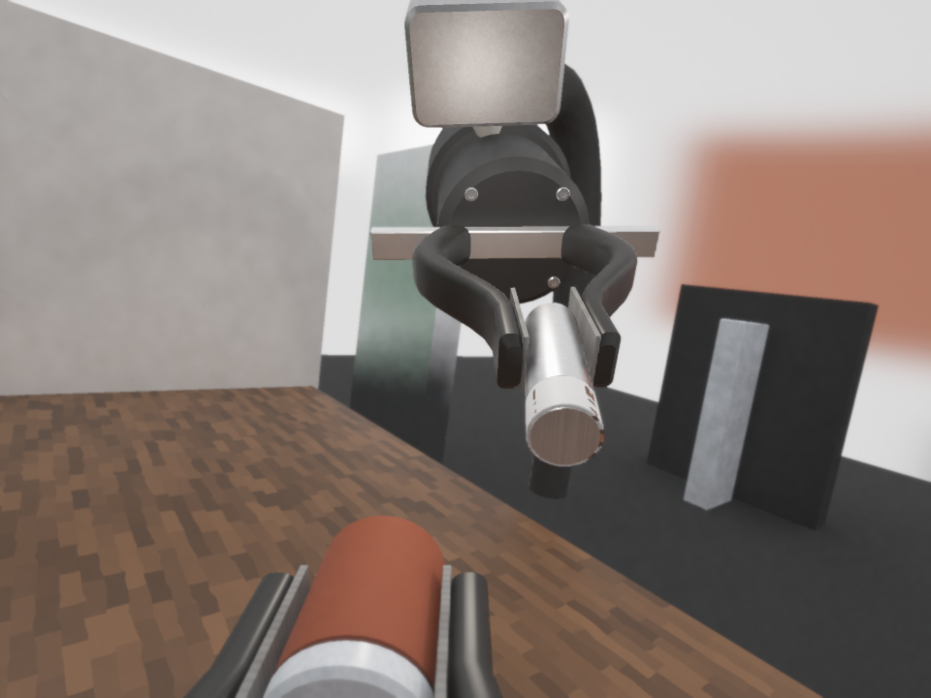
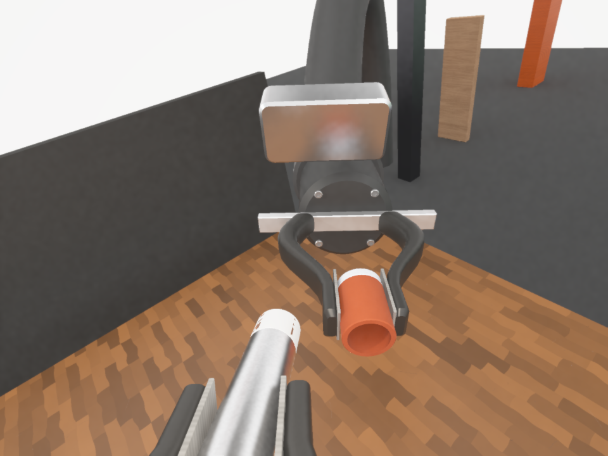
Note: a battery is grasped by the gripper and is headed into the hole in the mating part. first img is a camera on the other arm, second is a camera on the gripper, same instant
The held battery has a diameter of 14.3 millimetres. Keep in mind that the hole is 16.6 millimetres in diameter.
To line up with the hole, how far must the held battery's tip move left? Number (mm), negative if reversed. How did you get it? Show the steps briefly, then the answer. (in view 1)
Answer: Tip at [564, 437], hole at [385, 569]
Gap along the axis ≈ 11.6 mm
Pushed straight in, it lands at [578, 465]
Its miss has a component of 198.1 px right
Scale that way ≈ 5.99 px/mm
Offset = 198.1 / 5.99 = 33.1 mm
Answer: 33.1
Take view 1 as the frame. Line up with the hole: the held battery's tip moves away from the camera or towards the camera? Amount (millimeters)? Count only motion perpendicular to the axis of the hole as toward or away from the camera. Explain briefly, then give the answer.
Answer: View 1: tip at [564, 437], hole at [385, 569]
View 2: tip at [278, 327], hole at [369, 339]
Let g be the gap along the axis, d the offset away from view 1's camera, and s the offset to the right in view 1
s ≈ 33.1 mm
In view 1 it looks 27.9 mm out along the axis: 0.61 g - 0.76 d + 0.23 s = 27.9
In view 2 it looks -7.3 mm out along the axis: 0.76 g + 0.63 d - 0.16 s = -7.3
Solving: g = 11.7 mm, d = -17.3 mm
Answer: 17.3 mm away
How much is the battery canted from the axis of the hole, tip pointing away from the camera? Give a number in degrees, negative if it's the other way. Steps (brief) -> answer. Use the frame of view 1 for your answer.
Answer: Tip at [564, 437]
50 mm back along its center line: [550, 326]
If it were straight, that would be at [530, 366]
The difference has a component of 40.6 px towards the camera
At about 3.52 px/mm, that's 40.6 / 3.52 = 11.5 mm
Its rear end leans asin(11.5 / 50) = 13° that way, so its tip points away from the camera
Answer: 13
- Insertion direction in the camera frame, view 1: [0.00, 0.23, -0.97]
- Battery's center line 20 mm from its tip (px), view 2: [264, 371]
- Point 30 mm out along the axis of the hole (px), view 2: [384, 418]
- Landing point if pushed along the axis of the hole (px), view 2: [281, 302]
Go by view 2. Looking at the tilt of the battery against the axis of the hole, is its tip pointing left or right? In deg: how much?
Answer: 5° right
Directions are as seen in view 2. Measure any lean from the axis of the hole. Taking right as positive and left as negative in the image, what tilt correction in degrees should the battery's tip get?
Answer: -5°
